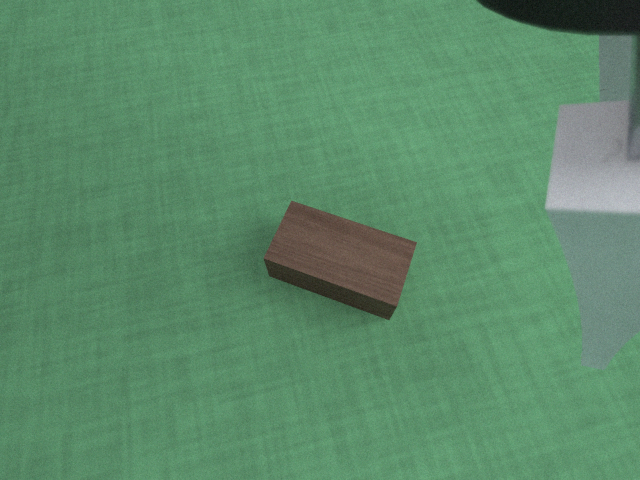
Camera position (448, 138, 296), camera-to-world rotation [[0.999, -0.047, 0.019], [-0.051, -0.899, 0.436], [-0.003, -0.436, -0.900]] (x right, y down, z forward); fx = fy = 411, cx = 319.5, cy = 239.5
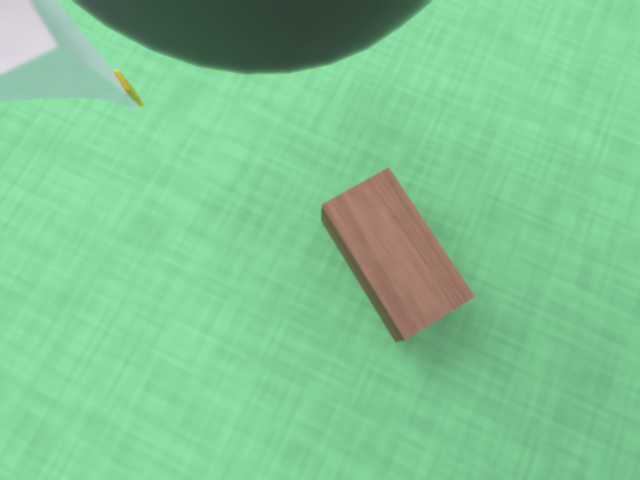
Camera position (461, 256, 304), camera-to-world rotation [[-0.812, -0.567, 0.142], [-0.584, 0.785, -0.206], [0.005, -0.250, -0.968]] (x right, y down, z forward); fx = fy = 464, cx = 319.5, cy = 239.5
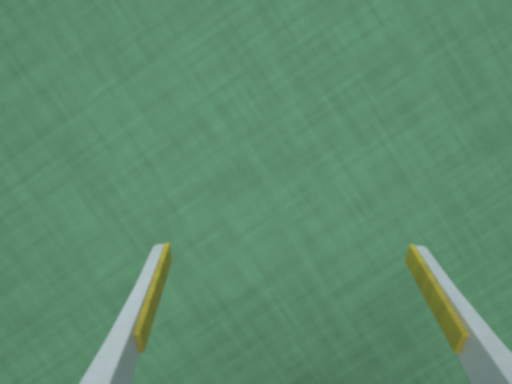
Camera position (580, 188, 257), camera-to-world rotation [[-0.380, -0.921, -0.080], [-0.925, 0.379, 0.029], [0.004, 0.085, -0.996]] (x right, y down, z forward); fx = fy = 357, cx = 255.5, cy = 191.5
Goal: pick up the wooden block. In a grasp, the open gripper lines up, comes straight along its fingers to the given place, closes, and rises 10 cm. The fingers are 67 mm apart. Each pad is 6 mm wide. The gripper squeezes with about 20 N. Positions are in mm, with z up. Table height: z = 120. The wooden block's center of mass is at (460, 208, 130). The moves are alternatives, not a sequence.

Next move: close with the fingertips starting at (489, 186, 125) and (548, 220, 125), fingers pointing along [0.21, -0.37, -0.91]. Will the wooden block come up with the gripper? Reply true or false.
false

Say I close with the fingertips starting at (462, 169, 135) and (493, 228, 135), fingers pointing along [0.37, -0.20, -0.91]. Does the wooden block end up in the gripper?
Yes.

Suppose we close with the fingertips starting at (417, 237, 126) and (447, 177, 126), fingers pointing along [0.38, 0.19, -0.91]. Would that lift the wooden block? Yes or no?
No
